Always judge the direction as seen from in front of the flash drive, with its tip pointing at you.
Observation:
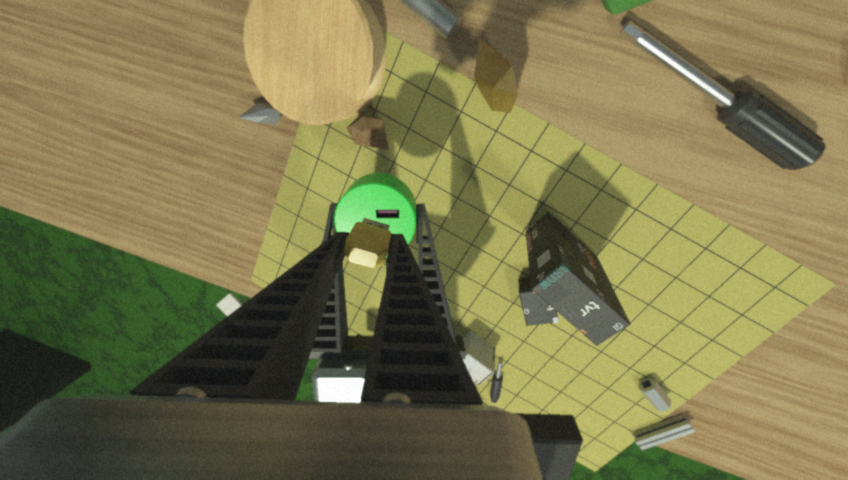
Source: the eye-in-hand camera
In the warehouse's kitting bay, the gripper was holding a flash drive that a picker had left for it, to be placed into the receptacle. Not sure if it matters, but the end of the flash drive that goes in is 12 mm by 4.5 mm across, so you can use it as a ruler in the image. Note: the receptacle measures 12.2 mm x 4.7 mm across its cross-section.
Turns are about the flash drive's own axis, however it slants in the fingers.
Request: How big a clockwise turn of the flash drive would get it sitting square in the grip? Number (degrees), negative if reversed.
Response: +15.4
